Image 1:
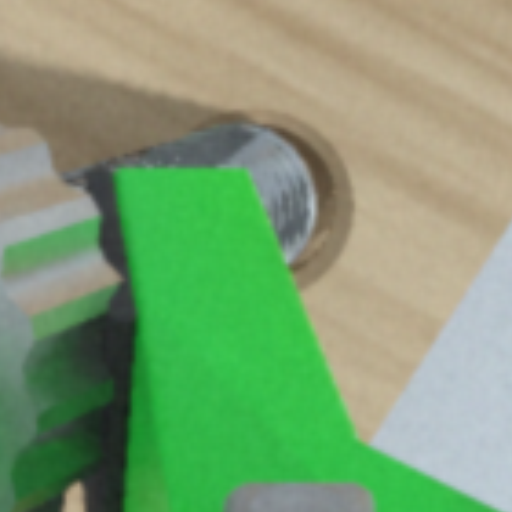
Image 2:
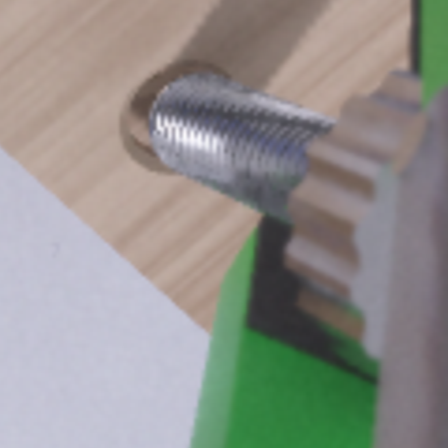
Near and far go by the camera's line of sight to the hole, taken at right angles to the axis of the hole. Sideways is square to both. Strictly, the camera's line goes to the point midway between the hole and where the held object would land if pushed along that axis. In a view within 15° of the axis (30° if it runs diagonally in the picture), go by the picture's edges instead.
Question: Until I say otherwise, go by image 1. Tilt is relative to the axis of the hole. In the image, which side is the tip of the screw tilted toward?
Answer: Right

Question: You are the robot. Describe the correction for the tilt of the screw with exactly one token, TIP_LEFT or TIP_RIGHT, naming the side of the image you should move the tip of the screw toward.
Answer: TIP_LEFT

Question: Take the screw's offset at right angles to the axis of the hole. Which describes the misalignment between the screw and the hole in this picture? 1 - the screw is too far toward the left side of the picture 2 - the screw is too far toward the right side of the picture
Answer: 1

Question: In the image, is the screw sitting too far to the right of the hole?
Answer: No

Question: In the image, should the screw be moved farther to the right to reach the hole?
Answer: Yes

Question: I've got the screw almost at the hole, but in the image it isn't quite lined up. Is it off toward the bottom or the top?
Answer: top
